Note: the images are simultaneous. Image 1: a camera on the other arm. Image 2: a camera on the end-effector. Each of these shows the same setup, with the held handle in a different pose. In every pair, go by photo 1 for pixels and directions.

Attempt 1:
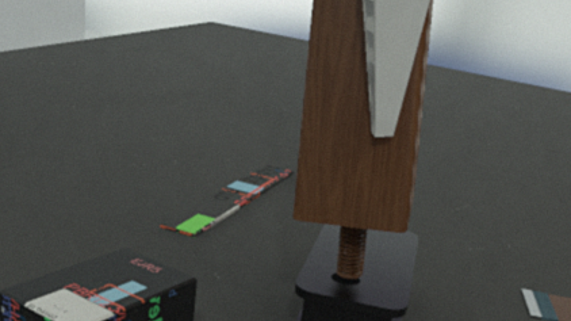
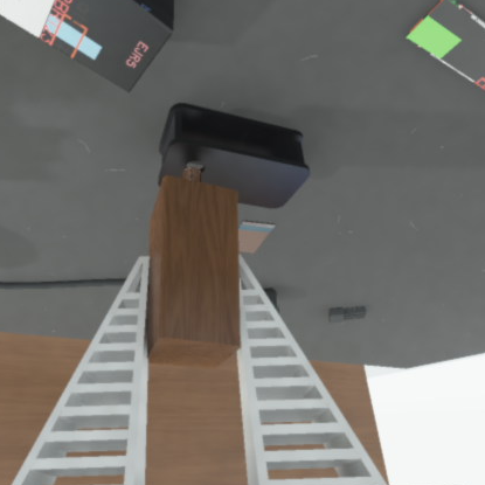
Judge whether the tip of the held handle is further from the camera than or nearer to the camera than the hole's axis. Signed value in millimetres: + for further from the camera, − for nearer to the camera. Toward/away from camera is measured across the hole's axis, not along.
-1.4

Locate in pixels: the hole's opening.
(345, 278)

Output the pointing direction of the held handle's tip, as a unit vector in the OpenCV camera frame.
[-0.05, 0.86, 0.52]

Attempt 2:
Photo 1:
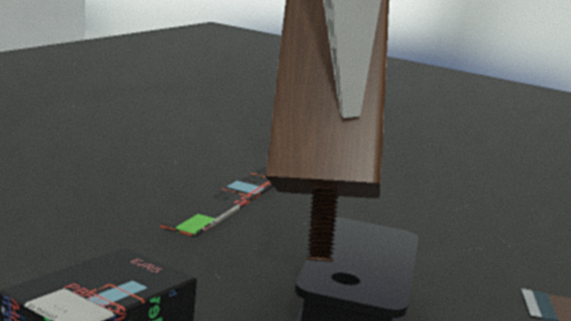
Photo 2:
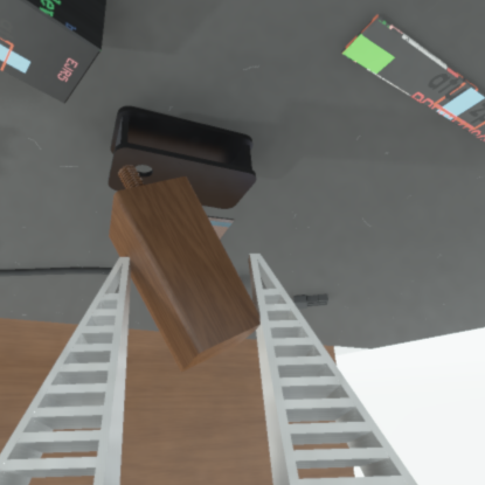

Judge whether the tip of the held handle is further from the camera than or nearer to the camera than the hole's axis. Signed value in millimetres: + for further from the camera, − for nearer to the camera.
-7.7

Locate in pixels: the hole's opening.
(345, 278)

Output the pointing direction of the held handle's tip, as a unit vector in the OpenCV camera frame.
[-0.08, 0.99, 0.06]

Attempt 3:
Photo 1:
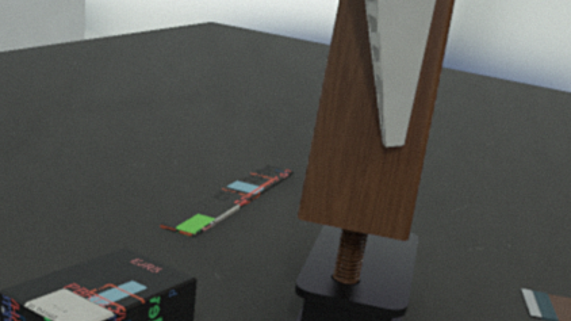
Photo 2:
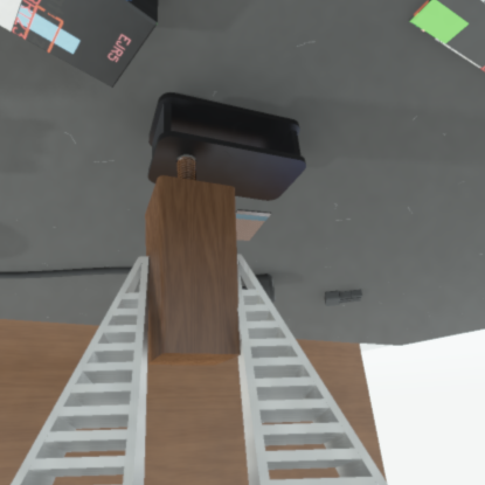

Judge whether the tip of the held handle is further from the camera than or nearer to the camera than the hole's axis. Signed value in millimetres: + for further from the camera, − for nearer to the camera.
0.0

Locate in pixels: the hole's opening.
(345, 278)

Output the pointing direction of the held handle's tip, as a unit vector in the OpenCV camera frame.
[-0.14, 0.86, 0.49]

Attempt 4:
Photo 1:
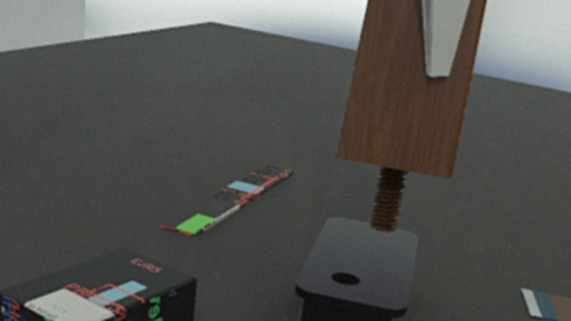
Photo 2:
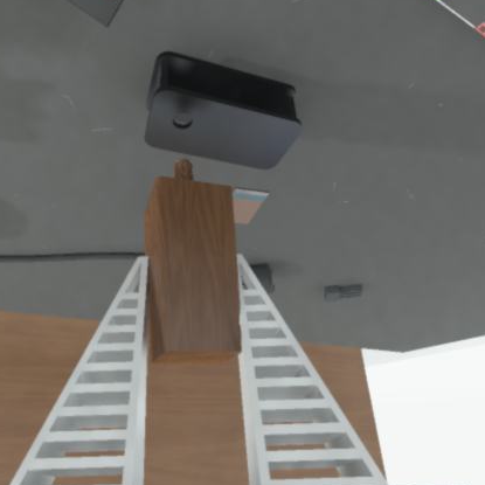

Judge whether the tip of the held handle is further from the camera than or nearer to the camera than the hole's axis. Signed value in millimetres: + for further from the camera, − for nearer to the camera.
2.1

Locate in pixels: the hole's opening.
(345, 278)

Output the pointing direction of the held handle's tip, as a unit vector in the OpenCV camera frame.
[-0.14, 0.89, 0.44]

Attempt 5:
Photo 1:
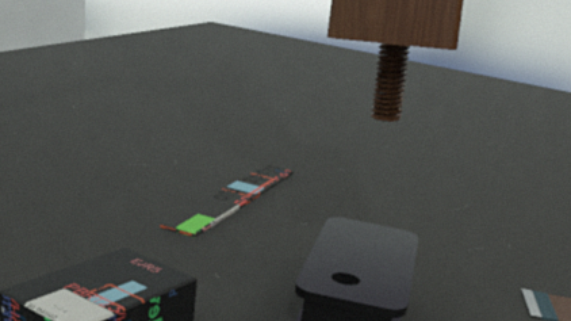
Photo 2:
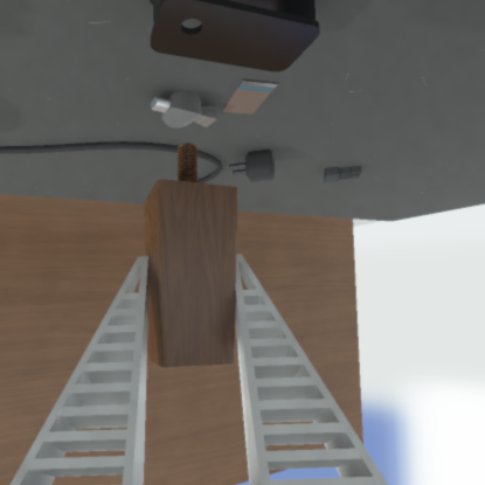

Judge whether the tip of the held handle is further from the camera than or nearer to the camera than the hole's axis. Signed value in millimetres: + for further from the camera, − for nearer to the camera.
-2.6

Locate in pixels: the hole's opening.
(345, 278)

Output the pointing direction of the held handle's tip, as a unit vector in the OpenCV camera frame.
[-0.06, 0.86, 0.51]
